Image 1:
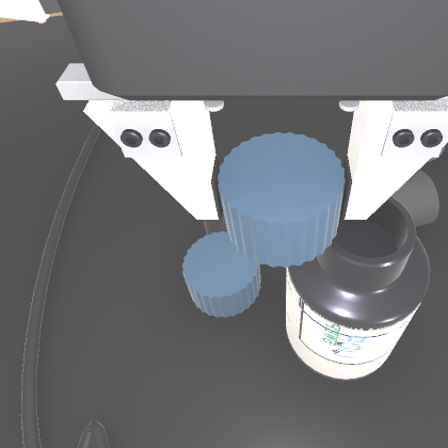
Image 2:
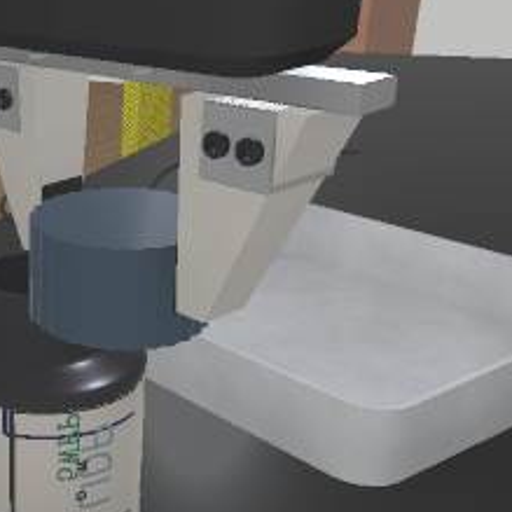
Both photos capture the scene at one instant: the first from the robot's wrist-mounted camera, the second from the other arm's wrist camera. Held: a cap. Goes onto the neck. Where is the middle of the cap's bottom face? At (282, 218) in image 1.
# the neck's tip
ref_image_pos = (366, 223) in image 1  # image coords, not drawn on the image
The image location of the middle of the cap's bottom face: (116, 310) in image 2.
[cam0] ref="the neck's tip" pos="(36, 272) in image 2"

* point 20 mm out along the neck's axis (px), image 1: (376, 190)
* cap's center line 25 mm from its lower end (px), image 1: (281, 176)
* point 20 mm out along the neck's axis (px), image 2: (36, 208)
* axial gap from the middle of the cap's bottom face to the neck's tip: 1 mm
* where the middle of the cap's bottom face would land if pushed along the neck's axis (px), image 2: (116, 312)
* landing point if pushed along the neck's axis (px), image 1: (282, 219)

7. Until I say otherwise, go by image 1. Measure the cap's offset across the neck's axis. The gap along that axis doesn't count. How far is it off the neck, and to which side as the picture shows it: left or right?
34 mm to the left

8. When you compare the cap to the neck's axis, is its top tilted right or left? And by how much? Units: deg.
left, 1 degree
